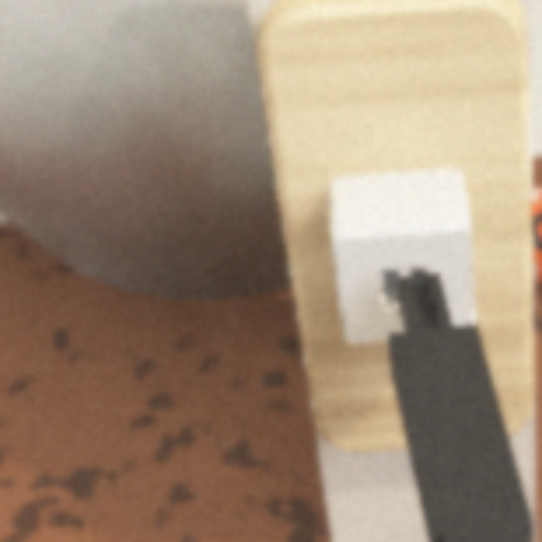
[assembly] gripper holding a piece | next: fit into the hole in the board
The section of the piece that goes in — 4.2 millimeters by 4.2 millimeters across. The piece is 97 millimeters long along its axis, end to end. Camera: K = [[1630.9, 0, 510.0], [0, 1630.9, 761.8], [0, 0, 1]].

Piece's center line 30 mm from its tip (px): (473, 504)
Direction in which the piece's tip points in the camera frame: [-0.19, -0.80, 0.57]
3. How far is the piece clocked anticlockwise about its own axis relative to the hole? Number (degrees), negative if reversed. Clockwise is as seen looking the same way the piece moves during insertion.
-2
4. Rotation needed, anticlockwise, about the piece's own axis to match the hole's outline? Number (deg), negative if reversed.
2
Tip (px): (418, 290)
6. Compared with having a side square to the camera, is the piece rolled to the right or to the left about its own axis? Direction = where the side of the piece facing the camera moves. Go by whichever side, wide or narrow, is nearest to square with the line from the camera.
Right
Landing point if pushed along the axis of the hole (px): (415, 253)
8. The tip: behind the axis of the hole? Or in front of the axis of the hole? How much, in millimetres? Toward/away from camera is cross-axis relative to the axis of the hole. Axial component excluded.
In front, 4 mm
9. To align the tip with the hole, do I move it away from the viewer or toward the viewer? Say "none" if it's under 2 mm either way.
Away
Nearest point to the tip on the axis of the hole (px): (409, 324)
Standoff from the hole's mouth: 6 mm
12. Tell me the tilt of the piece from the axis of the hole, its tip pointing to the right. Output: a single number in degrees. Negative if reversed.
-6
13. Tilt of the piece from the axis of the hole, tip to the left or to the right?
Left
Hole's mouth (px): (406, 288)
